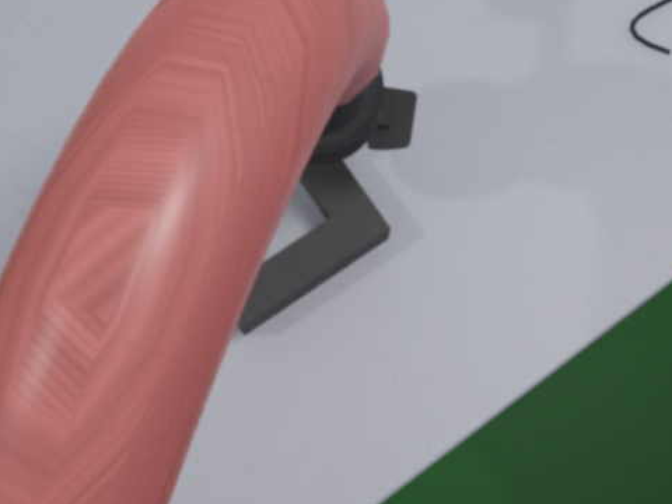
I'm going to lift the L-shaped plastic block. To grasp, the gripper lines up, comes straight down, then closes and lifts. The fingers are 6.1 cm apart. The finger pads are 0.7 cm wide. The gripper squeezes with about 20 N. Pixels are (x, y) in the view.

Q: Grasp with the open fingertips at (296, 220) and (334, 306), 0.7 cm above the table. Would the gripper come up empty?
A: No
